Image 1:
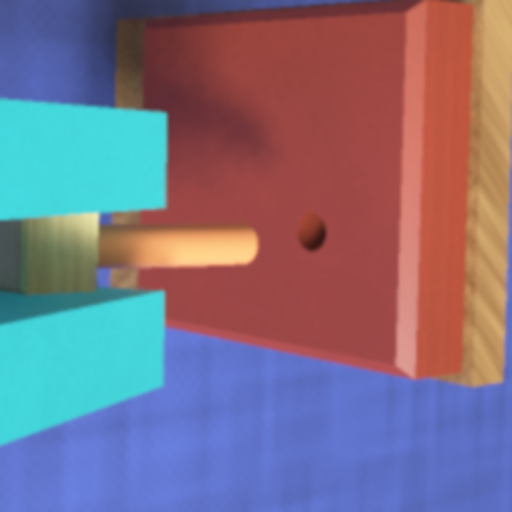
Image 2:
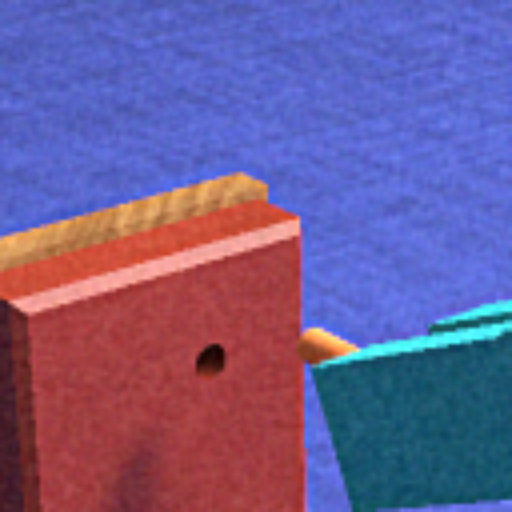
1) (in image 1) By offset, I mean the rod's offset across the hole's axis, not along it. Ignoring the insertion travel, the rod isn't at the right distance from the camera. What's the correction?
Move it farther from the camera.
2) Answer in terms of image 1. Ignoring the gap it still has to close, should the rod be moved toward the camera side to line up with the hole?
No
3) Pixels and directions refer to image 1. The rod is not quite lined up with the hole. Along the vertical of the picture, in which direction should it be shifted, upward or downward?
Upward
